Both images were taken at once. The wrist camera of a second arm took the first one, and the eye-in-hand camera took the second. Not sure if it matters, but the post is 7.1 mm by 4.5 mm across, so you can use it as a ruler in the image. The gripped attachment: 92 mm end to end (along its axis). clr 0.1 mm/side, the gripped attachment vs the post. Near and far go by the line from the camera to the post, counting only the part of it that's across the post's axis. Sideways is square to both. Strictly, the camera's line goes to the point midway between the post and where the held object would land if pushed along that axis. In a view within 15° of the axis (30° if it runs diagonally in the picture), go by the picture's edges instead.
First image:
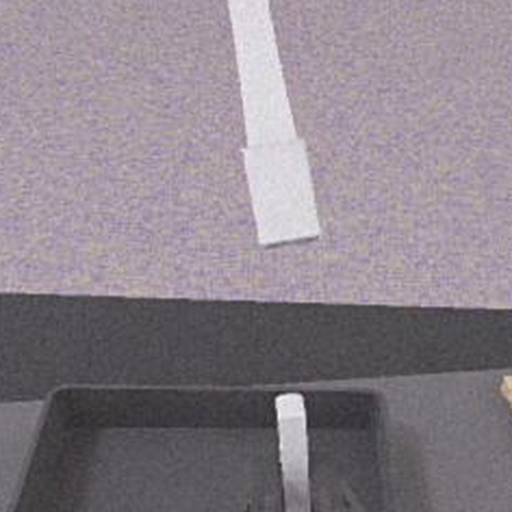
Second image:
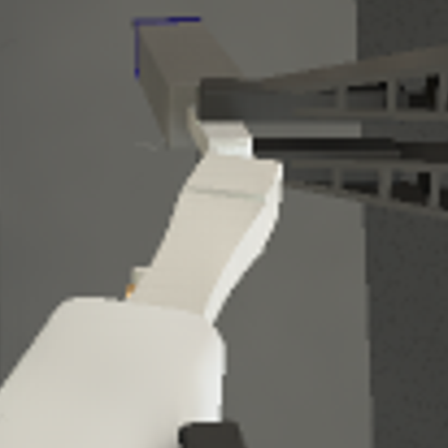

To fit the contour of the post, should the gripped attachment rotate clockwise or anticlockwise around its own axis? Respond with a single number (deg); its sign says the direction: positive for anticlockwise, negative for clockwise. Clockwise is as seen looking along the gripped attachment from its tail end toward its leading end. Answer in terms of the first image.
5
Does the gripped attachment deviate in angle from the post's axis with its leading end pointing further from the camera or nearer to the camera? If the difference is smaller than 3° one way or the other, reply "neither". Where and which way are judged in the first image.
Nearer
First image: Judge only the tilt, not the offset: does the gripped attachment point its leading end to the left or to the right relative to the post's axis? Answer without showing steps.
Right
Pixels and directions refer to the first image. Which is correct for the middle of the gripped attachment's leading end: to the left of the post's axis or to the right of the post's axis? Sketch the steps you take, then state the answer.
Leading end at (292, 242), post at (290, 401)
Gap along the axis ≈ 26.4 mm
Pushed straight on, it lands at (301, 393)
Its miss has a component of 11.8 px to the right
Scale that way ≈ 5.82 px/mm
Offset = 11.8 / 5.82 = 2.0 mm
=> Right
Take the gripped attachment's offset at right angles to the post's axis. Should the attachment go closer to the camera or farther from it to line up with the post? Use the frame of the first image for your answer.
Closer
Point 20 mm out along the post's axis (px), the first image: (282, 288)
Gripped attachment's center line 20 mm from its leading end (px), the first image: (267, 103)
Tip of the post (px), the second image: (231, 154)
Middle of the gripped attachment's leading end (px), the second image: (241, 184)
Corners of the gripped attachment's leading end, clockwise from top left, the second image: (204, 150), (283, 160), (278, 218), (201, 208)
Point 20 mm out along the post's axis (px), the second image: (250, 186)
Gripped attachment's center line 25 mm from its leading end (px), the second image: (203, 255)
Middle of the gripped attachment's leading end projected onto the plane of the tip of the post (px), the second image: (217, 142)
